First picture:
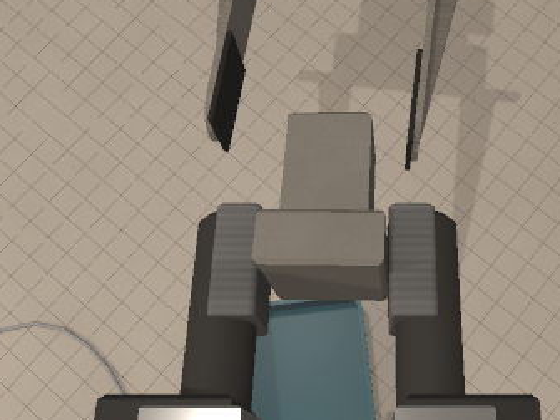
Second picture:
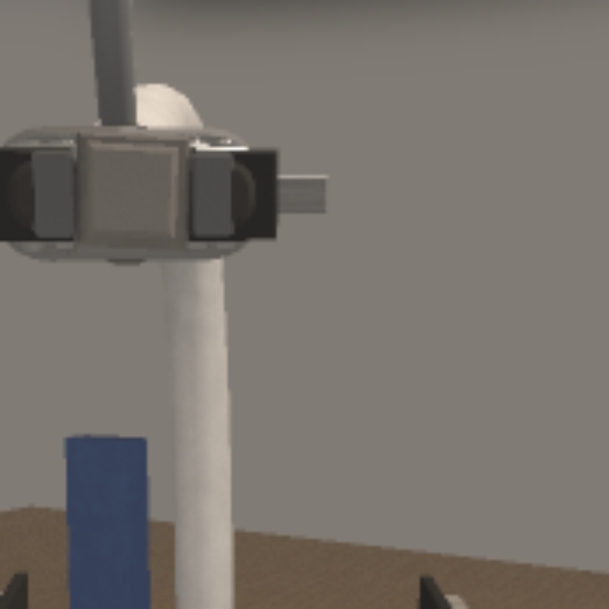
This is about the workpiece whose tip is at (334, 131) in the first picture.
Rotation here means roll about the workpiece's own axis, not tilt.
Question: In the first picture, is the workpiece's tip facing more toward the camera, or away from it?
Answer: away
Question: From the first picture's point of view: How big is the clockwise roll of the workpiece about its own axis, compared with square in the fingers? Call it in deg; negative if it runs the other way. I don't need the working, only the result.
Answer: -3
